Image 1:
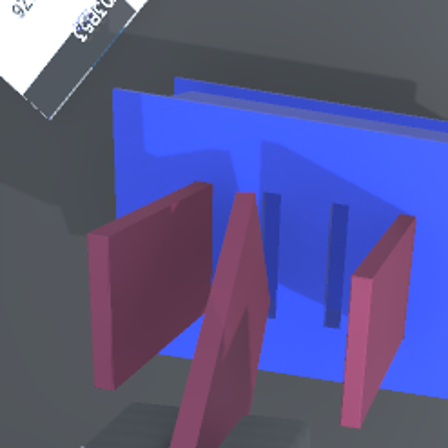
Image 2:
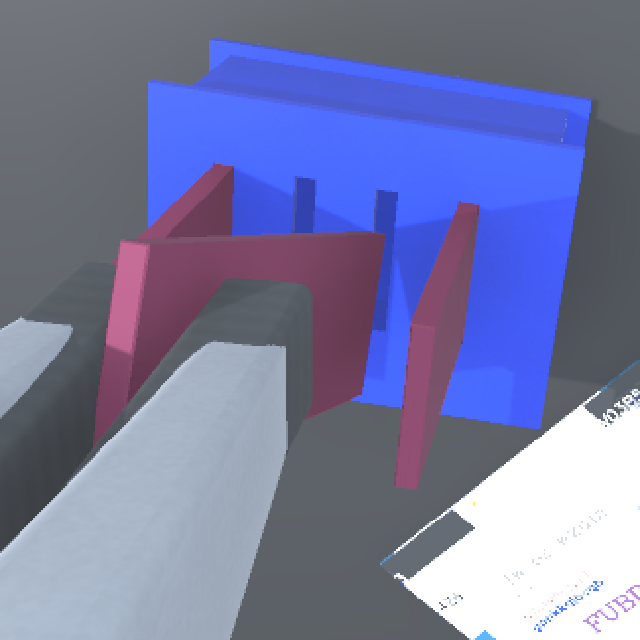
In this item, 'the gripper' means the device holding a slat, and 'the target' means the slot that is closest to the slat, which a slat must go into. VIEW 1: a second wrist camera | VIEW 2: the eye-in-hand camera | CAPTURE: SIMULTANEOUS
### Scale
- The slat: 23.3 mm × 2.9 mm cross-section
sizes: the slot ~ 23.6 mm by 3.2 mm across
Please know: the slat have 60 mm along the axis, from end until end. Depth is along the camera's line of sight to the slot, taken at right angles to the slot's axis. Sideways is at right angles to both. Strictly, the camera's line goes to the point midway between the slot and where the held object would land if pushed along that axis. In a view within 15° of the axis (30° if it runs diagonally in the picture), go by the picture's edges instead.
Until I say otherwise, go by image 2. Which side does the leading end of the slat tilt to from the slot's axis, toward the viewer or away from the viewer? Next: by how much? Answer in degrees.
18 degrees away
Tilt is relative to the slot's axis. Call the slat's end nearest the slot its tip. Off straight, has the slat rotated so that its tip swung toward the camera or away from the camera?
Away from the camera
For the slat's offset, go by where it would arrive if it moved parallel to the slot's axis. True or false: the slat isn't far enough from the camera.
False
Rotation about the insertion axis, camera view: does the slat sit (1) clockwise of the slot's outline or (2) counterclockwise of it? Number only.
2
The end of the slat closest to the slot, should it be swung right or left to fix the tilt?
It should be swung left.
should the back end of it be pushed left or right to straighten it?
right
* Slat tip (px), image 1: (254, 248)
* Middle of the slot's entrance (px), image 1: (269, 257)
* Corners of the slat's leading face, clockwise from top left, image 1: (236, 191), (255, 191), (270, 299), (253, 299)
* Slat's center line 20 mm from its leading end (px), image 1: (236, 331)
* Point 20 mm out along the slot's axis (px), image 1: (227, 292)
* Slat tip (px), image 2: (365, 312)
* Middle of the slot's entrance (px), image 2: (380, 262)
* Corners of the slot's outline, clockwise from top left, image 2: (376, 188), (398, 192), (385, 331), (364, 328)
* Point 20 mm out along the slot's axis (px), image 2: (347, 328)
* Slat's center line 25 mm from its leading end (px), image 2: (288, 330)
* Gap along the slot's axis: 8 mm
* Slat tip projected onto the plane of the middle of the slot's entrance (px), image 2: (378, 285)
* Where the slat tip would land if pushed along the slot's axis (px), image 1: (270, 235)
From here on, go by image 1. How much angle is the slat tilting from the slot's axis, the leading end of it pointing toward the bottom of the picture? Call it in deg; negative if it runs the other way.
-23
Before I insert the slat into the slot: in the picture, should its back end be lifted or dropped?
Lifted
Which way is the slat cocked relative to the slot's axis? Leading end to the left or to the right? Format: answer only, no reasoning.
Left
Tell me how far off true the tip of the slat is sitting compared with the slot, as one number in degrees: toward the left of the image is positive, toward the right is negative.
7°
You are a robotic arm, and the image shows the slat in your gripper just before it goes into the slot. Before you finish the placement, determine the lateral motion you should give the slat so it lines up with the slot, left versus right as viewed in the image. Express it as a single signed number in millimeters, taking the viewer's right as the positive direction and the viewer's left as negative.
-1 mm
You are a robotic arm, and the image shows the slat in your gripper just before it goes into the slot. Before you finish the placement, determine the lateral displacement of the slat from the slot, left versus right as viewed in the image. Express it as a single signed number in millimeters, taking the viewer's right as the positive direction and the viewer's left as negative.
+1 mm
